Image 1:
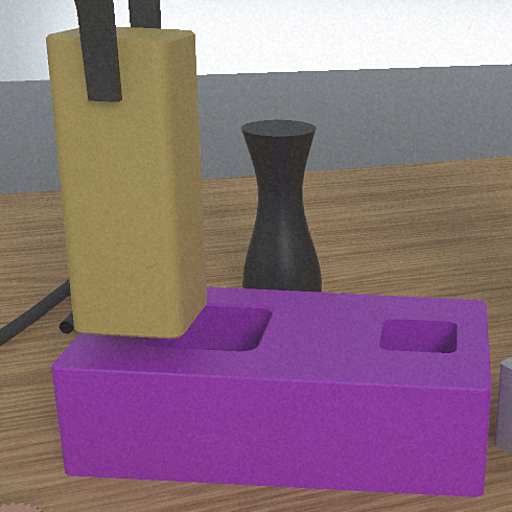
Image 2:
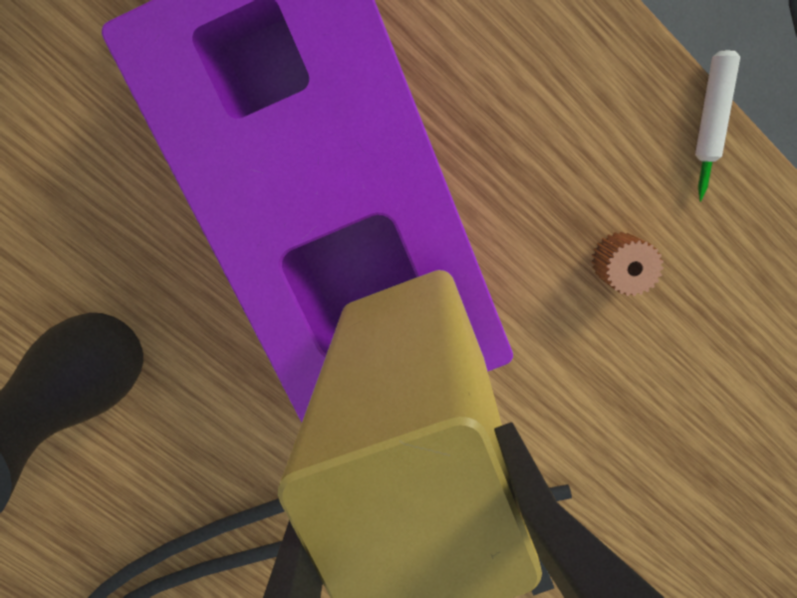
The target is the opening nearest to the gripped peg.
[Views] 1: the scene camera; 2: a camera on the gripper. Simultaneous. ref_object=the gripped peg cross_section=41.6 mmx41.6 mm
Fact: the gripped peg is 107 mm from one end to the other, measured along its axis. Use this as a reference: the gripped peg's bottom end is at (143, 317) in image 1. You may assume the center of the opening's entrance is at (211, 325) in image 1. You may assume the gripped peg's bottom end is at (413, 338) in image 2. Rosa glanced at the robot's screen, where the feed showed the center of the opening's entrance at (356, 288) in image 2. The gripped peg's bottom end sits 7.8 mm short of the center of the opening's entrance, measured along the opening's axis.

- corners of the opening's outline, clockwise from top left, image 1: (172, 302), (274, 306), (254, 351), (141, 345)
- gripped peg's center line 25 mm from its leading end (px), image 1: (139, 256)
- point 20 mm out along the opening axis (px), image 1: (208, 279)
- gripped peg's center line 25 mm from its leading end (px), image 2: (413, 366)
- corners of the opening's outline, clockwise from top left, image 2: (275, 257), (387, 209), (434, 319), (326, 362)
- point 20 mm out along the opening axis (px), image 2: (352, 304)
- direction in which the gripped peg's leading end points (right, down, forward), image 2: [0.03, -0.30, 0.95]
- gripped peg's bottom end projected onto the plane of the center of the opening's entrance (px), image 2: (413, 331)
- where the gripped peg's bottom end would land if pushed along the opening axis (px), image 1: (145, 335)

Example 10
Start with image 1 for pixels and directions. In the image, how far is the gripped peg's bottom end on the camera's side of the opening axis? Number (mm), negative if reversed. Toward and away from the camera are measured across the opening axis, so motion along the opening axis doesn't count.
+6

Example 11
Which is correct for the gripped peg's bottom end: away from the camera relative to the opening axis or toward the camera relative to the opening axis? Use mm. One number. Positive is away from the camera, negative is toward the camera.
-6

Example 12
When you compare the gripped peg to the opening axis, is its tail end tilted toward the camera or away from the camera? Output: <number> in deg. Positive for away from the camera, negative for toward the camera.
+2

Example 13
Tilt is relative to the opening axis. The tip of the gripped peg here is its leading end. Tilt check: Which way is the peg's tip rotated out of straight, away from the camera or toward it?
The tip is rotated 2° toward the camera.

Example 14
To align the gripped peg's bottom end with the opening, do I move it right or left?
right

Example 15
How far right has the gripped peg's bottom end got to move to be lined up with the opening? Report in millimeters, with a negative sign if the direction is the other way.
+26

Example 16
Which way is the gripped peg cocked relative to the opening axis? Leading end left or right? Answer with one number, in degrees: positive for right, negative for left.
-1

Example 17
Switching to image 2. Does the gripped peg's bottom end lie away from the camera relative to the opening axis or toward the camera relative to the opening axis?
away
